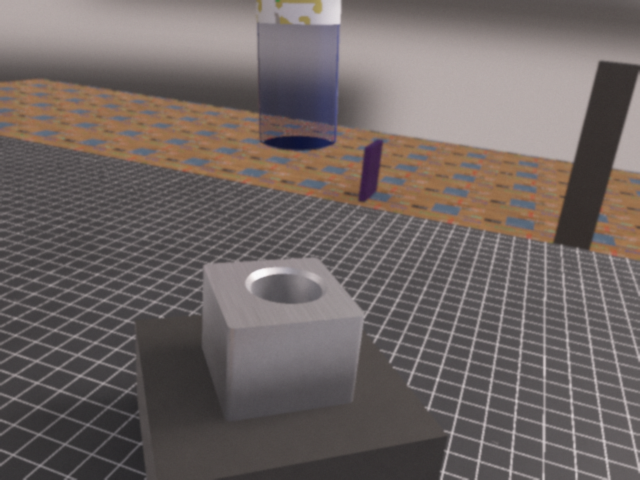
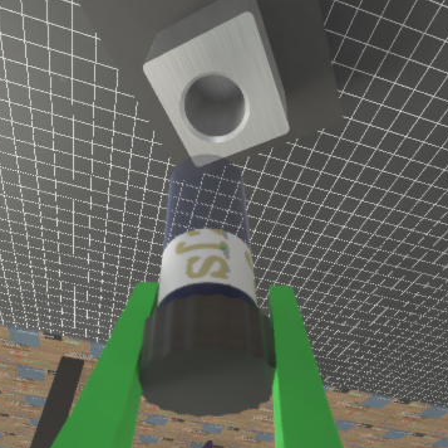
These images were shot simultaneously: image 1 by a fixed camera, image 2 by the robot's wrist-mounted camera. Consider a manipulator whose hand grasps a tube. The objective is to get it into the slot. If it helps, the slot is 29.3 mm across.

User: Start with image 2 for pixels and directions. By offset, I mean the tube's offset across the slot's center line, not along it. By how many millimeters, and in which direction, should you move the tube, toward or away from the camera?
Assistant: 2.7 mm toward the camera

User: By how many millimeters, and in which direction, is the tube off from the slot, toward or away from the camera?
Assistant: 2.7 mm away from the camera

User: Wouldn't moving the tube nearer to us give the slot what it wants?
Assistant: Yes

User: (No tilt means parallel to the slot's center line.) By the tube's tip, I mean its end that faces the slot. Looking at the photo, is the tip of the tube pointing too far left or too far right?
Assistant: It's pointing too far left.

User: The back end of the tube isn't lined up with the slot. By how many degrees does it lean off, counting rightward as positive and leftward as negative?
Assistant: +4.0°
